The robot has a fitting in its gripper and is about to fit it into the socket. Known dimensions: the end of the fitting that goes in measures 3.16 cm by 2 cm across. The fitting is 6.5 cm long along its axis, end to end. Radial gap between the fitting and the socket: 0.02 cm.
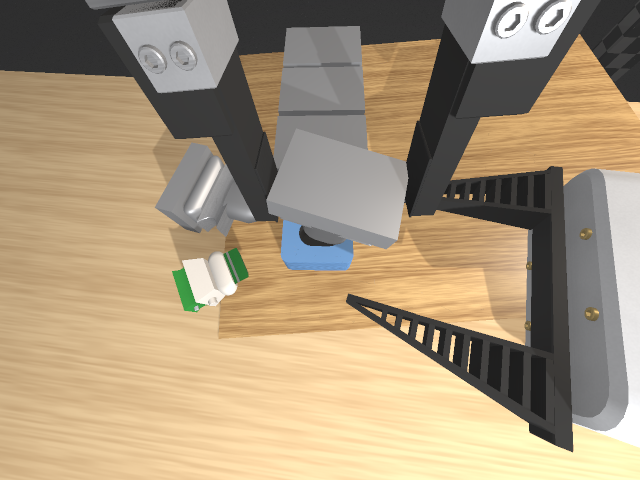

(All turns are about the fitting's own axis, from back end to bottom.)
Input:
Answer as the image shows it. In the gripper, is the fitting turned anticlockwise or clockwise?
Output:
Clockwise

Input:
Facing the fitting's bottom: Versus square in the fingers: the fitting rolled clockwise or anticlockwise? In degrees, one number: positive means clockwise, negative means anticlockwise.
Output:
-16
